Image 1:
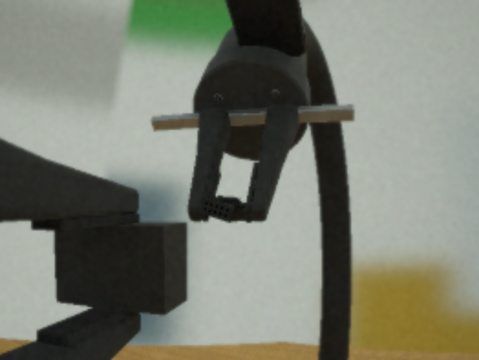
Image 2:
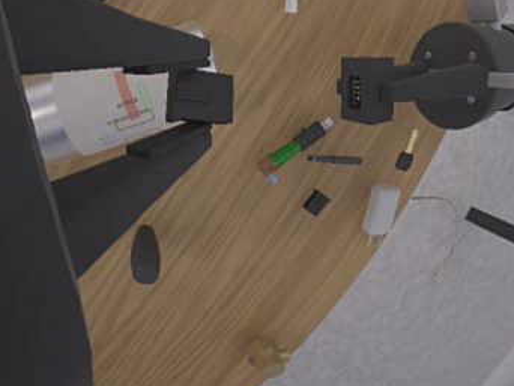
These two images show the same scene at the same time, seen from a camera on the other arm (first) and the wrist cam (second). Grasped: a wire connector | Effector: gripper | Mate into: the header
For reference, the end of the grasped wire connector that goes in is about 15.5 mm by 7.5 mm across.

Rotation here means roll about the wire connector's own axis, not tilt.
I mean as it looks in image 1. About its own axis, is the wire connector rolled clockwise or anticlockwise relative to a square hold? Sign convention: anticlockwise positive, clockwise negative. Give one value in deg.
-16.1

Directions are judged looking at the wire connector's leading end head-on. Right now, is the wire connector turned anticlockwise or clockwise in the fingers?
Clockwise
